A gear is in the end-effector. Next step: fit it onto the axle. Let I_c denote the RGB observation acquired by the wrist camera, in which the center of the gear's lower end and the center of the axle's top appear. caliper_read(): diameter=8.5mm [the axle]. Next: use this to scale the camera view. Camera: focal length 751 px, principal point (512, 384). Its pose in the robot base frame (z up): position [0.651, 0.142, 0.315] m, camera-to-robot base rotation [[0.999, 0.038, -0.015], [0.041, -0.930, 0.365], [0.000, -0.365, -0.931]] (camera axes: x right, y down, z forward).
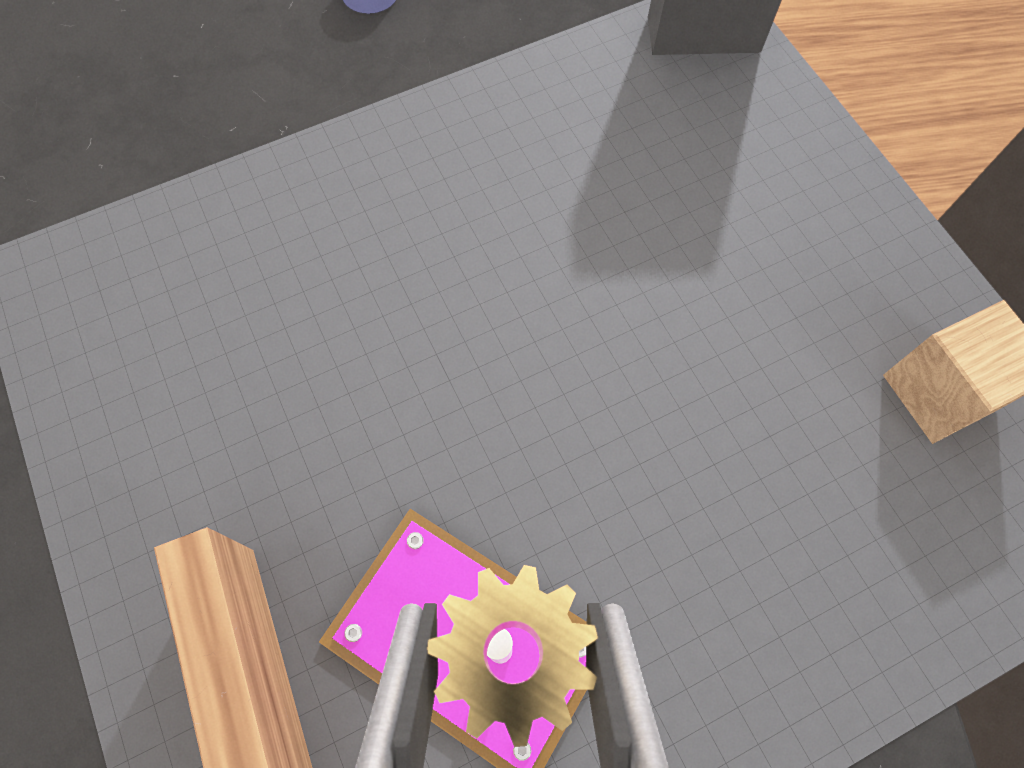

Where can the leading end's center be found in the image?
(513, 655)
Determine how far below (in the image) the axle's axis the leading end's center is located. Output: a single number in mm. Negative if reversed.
5.5
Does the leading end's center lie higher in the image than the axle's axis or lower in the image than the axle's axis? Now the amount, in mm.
lower, 5.5 mm
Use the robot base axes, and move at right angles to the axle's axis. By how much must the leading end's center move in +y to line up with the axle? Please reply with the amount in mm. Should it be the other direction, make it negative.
5.3
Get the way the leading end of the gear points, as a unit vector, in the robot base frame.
[0.00, 0.00, -1.00]
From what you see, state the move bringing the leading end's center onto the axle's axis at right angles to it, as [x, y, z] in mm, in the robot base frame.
[-4.5, 5.3, 0.0]
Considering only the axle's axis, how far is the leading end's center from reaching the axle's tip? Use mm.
Unclear when looking along the axis: about 77 to 100 mm. A look from the side would settle it.
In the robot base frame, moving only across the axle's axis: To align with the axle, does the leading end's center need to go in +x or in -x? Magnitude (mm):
-x, 4.5 mm
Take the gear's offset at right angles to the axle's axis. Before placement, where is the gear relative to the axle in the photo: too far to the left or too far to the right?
It's too far to the right.
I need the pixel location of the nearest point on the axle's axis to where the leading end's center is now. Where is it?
(488, 621)
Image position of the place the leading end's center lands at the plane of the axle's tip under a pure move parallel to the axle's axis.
(512, 664)
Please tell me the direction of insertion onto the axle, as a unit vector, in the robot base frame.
[0.00, 0.00, -1.00]
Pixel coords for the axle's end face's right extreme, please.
(512, 643)
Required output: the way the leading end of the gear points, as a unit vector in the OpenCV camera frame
[0.00, 0.37, 0.93]
